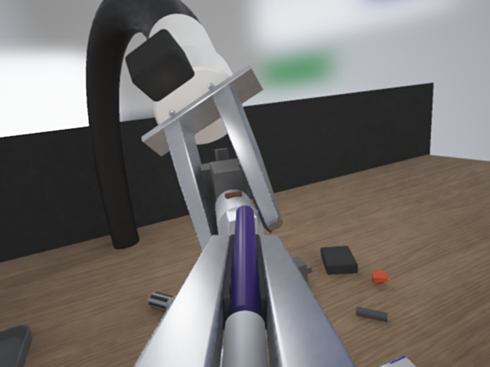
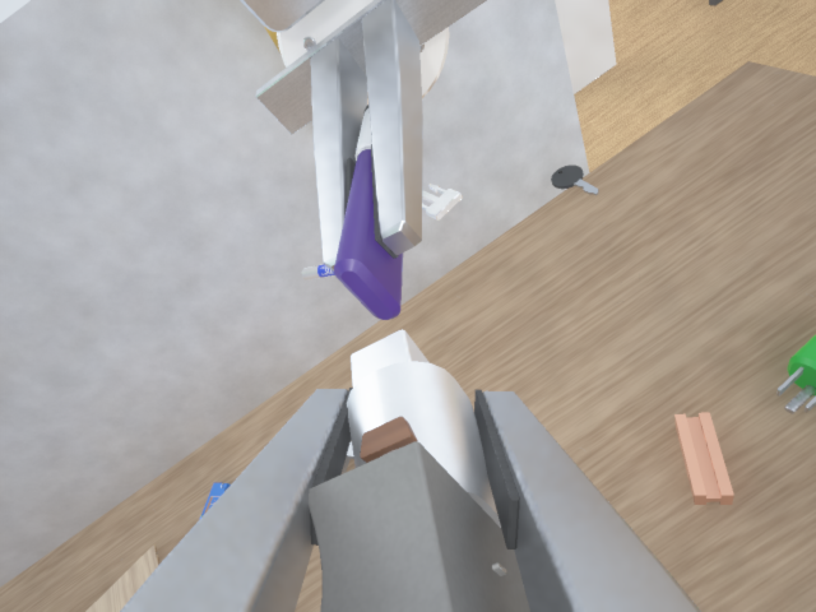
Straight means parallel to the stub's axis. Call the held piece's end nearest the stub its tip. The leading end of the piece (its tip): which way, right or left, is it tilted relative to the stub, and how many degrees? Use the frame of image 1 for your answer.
Right, 11°
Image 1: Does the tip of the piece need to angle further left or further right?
Further left
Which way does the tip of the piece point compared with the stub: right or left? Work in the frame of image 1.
Right
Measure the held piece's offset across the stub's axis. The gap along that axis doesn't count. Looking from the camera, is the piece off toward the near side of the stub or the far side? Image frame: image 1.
Far side
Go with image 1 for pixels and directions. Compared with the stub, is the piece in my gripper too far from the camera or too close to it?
It's too far from the camera.
